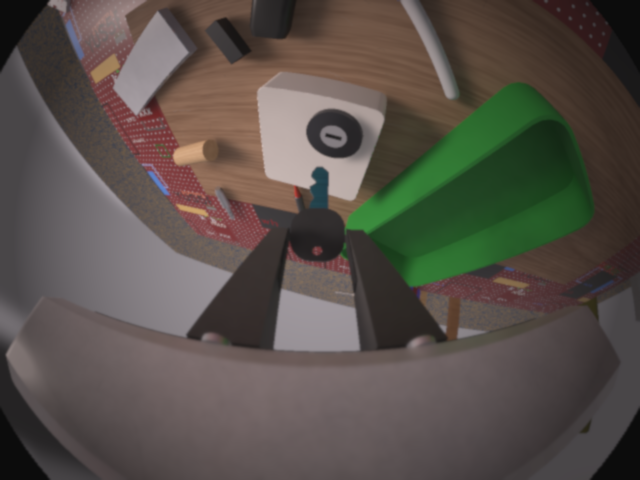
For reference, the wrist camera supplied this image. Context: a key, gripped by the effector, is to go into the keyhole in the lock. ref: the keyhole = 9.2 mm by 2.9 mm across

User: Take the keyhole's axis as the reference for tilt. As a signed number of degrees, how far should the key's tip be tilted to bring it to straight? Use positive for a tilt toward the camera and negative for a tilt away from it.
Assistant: -11°
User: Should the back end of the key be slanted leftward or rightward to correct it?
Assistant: It should be slanted leftward.
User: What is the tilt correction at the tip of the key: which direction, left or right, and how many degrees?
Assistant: Right, 17°
